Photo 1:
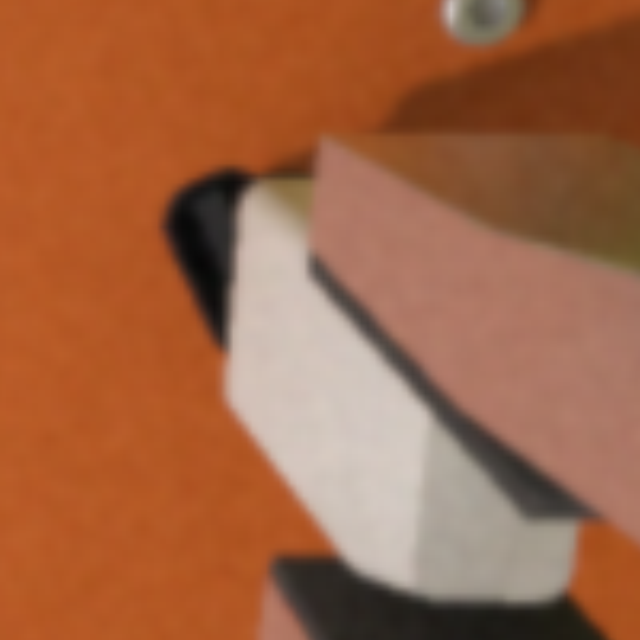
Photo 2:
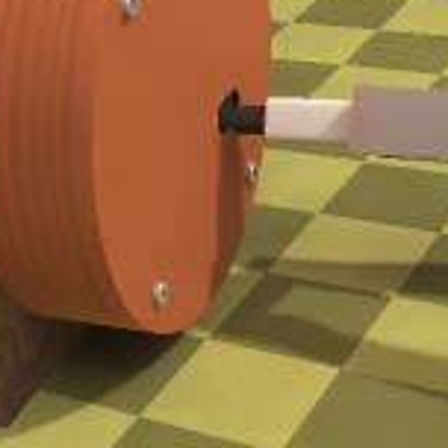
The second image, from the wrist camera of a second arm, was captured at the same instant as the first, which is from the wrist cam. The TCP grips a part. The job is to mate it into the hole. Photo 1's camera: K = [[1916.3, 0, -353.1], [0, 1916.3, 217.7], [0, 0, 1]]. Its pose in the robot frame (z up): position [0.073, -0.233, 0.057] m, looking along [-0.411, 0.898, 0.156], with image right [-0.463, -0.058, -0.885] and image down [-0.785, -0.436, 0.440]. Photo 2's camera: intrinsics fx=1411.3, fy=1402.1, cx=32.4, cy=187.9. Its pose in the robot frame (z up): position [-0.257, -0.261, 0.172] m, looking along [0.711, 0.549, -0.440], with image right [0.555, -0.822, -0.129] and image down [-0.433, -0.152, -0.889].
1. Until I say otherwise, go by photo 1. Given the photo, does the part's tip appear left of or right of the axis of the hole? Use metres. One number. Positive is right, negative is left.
+0.0018
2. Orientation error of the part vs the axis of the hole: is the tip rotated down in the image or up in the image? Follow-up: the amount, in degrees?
down, 5 degrees
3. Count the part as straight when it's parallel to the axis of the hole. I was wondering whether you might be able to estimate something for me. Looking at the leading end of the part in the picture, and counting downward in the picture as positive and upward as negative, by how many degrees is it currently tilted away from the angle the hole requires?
+5°
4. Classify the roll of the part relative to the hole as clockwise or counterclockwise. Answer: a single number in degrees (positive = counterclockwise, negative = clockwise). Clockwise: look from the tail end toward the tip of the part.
-28
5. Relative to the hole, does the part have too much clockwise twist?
Yes.
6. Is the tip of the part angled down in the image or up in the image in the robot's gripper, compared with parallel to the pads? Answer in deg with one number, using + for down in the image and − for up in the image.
+5
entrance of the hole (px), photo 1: (239, 264)
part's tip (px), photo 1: (276, 262)
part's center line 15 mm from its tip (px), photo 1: (348, 333)
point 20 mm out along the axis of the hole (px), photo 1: (340, 389)
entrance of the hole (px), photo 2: (228, 110)
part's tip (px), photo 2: (237, 119)
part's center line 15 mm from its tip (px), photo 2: (304, 122)
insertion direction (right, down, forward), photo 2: [-0.88, -0.10, 0.46]
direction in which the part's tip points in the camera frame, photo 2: [-0.92, -0.06, 0.38]
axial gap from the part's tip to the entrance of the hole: 0.0020 m
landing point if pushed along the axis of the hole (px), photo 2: (229, 118)
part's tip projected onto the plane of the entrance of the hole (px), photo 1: (267, 252)
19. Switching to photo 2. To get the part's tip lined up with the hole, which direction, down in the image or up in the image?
up
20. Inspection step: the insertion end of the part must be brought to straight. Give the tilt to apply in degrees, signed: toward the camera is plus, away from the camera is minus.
-5°
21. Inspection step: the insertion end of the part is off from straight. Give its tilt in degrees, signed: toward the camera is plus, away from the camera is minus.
5°
